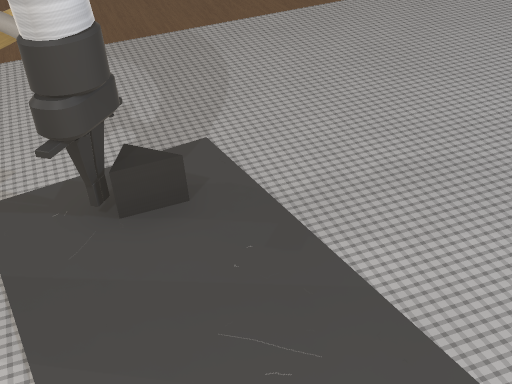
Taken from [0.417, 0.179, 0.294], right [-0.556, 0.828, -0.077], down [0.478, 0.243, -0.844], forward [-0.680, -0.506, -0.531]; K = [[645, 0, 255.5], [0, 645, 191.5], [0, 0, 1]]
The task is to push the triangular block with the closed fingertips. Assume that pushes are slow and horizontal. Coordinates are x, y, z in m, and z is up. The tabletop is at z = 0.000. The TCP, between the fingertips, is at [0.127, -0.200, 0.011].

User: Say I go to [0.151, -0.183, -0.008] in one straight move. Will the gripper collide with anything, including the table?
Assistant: Yes.
